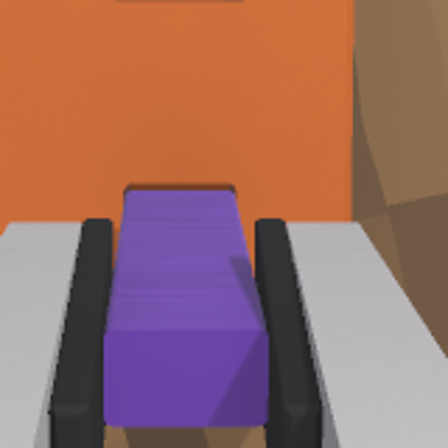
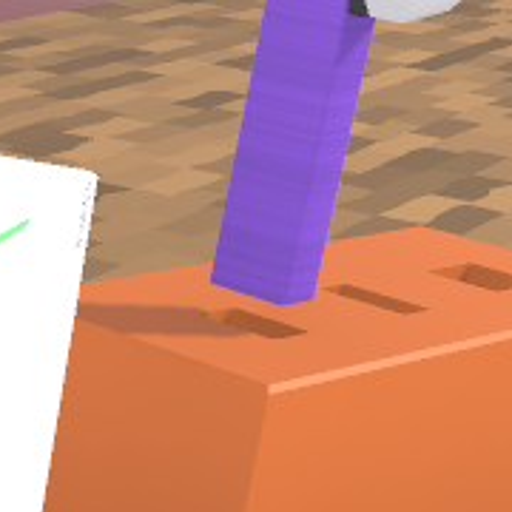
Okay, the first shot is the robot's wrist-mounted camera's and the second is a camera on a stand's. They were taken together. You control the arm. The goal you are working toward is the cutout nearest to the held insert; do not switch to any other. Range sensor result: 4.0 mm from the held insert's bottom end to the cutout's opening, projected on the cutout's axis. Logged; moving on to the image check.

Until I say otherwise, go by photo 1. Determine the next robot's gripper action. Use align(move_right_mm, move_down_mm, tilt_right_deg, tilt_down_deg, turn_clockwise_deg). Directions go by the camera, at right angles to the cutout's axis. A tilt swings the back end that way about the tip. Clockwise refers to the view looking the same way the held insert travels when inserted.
align(0.0, 0.2, 0, 0, 0)
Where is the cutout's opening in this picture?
(180, 218)
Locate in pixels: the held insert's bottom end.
(179, 223)
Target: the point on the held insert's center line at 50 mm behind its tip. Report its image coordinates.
(185, 354)
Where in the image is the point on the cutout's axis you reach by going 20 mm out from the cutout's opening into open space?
(180, 258)
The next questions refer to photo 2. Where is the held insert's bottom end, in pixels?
(261, 290)
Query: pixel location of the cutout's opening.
(253, 323)
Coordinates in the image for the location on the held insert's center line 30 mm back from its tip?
(314, 38)
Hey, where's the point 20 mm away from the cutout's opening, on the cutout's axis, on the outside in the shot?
(287, 159)
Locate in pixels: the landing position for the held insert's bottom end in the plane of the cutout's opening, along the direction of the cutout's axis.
(254, 323)
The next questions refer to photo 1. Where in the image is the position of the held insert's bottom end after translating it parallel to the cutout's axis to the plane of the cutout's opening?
(179, 216)
